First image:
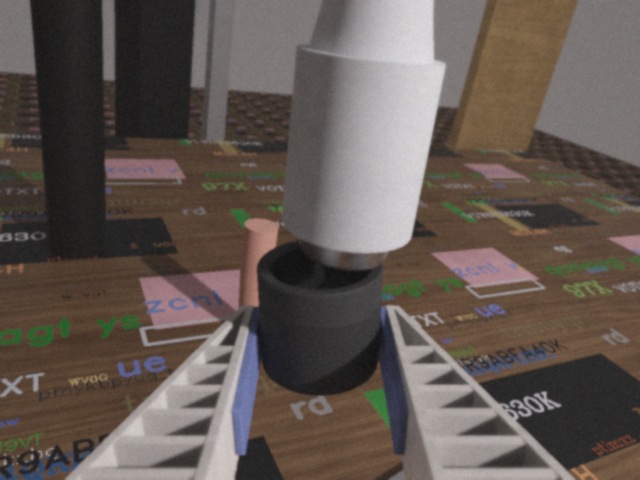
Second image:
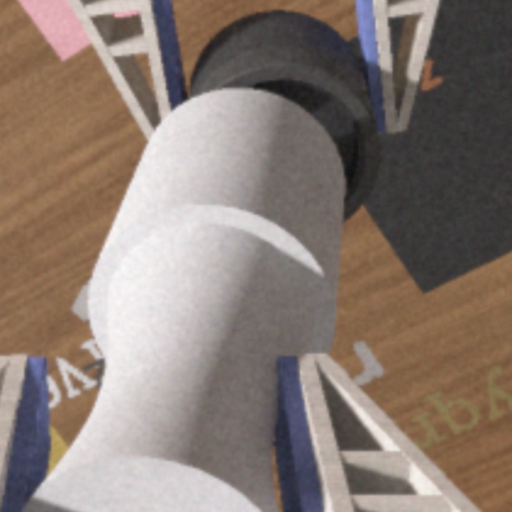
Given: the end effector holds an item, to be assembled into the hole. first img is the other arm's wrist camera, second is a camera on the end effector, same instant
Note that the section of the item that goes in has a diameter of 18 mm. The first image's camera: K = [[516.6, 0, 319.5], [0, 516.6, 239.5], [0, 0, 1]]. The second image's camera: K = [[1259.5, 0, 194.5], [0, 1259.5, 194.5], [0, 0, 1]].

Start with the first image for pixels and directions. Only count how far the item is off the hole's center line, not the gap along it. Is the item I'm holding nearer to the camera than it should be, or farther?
It's nearer than it should be.

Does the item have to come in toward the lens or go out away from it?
out

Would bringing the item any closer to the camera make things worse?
Yes

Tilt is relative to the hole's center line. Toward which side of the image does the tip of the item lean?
Left

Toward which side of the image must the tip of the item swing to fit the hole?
Right

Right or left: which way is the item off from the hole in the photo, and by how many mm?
Right, 4.7 mm
